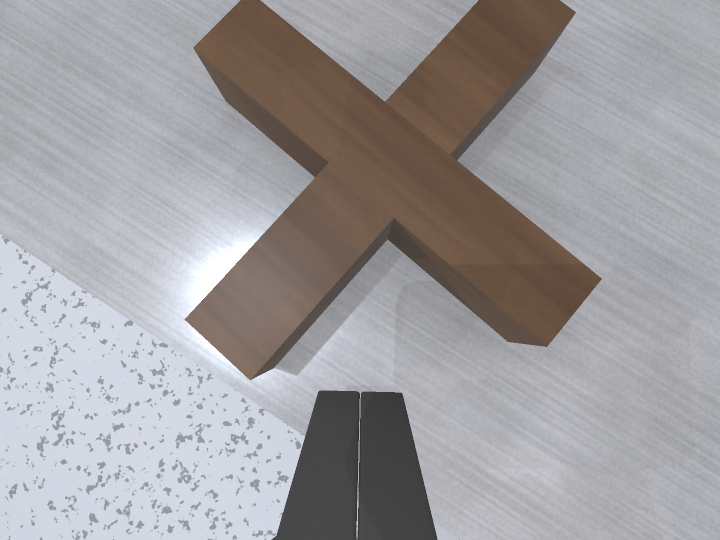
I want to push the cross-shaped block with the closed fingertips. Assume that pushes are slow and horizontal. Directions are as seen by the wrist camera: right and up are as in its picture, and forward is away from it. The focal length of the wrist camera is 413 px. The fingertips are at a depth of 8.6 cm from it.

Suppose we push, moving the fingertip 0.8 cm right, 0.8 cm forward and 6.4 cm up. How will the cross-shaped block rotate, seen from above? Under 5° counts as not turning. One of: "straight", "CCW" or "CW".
straight
